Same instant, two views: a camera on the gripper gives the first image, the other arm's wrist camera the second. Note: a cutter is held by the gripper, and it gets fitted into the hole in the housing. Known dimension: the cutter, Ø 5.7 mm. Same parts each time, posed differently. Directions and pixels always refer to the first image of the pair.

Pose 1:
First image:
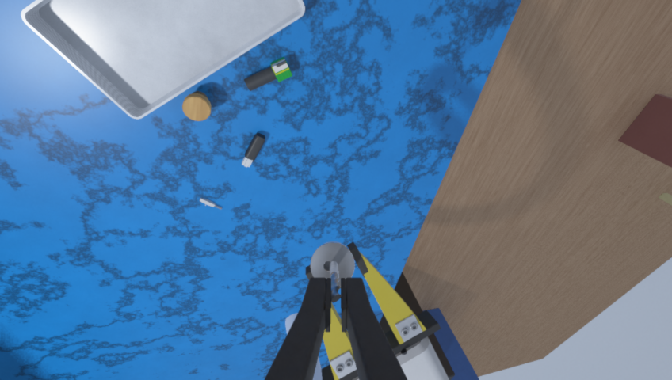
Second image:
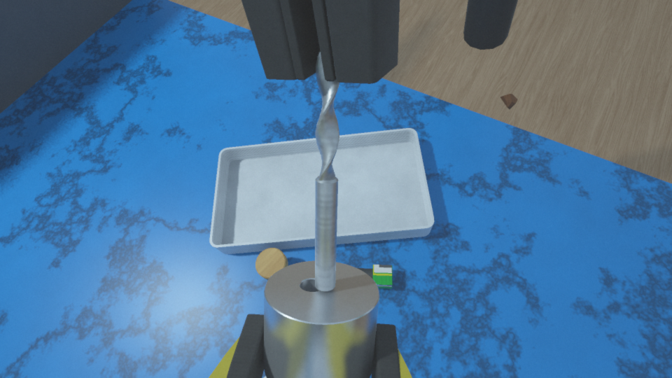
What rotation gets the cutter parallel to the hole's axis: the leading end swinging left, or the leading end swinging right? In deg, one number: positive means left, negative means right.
-1
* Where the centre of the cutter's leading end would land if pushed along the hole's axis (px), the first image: (333,264)

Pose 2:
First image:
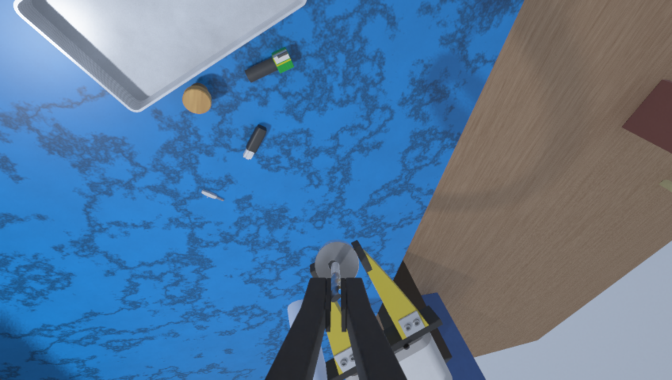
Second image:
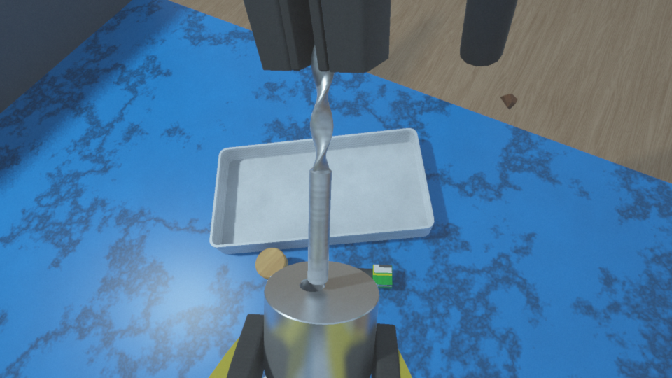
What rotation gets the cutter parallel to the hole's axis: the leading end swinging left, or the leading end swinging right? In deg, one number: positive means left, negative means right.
0
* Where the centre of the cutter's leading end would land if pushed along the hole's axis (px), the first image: (335,265)

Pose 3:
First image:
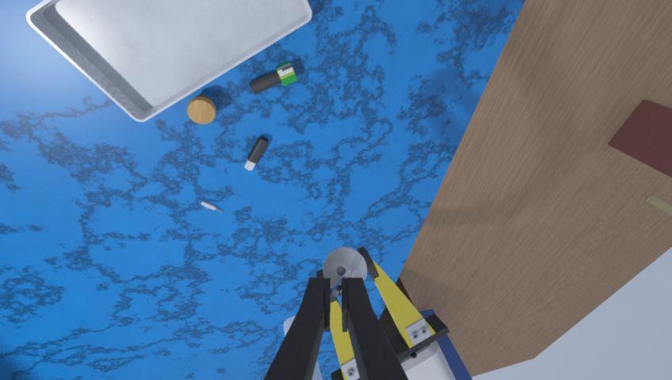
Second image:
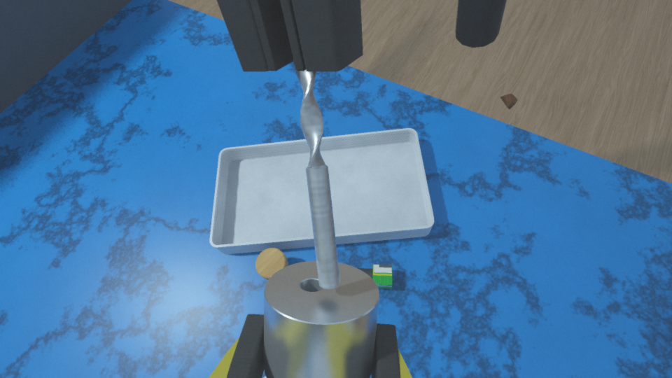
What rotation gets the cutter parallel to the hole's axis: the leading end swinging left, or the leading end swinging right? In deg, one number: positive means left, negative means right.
10
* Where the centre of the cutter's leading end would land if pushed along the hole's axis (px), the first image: (350,273)

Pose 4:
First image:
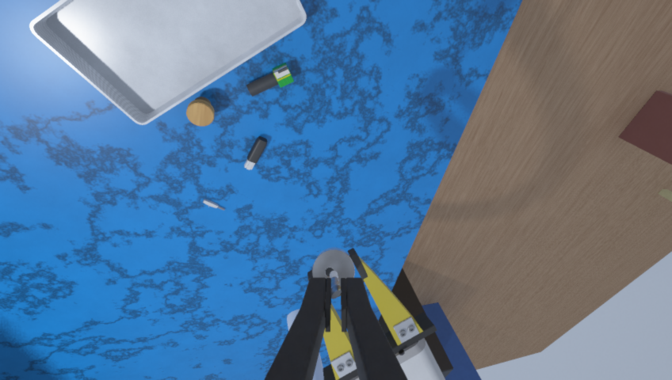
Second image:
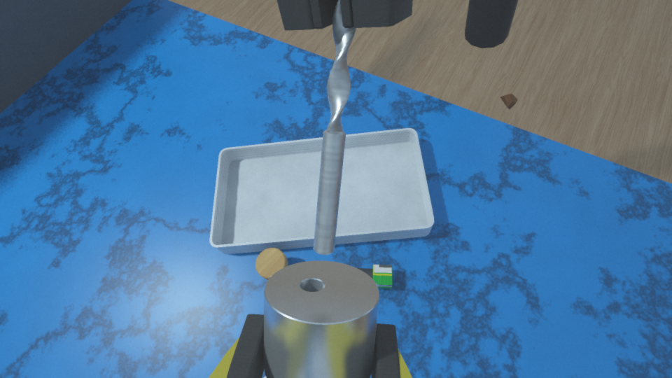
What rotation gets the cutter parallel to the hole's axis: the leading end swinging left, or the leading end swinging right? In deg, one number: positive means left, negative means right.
-1
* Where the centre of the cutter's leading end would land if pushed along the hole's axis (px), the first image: (333,272)

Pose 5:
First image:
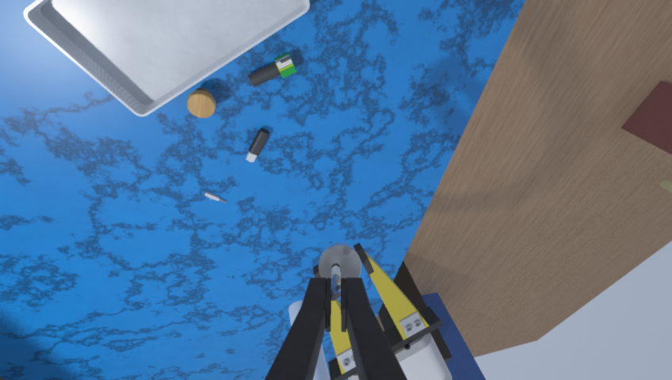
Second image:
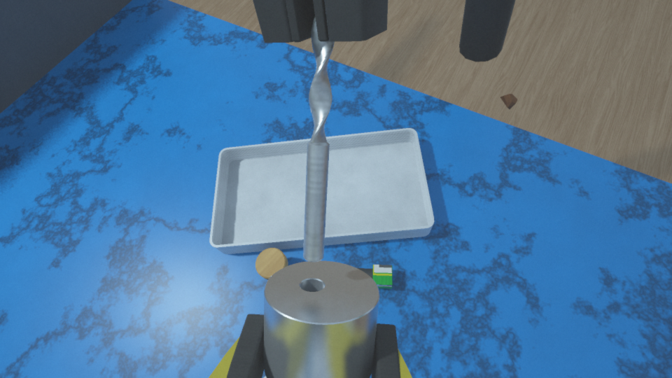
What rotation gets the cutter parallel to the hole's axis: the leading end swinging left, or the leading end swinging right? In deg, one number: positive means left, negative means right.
0
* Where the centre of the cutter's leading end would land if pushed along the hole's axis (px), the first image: (335,267)
